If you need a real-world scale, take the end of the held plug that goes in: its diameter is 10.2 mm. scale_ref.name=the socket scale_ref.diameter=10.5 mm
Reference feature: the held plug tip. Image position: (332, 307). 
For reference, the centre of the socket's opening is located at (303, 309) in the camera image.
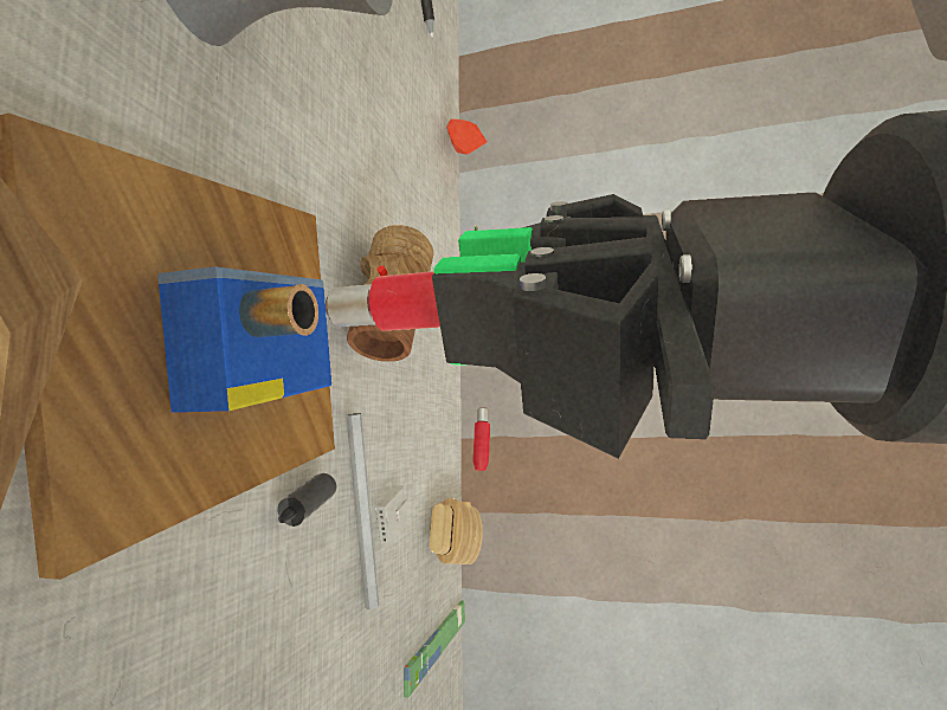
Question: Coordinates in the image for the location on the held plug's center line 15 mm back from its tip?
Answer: (385, 303)

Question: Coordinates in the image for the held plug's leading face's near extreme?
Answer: (325, 308)

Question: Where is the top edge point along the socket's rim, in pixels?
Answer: (301, 290)

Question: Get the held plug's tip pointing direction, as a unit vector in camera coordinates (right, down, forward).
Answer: [-0.97, 0.05, 0.26]

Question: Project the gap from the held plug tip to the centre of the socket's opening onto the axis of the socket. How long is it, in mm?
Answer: 11 mm

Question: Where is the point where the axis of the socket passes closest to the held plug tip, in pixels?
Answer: (339, 306)

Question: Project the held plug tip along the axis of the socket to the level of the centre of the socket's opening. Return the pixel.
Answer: (296, 310)

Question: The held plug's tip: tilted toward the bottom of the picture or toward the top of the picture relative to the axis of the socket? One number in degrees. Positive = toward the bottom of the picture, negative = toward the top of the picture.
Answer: 0

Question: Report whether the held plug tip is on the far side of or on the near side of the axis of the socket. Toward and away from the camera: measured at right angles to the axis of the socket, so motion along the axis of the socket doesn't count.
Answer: near side

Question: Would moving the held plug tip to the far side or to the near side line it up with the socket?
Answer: far side
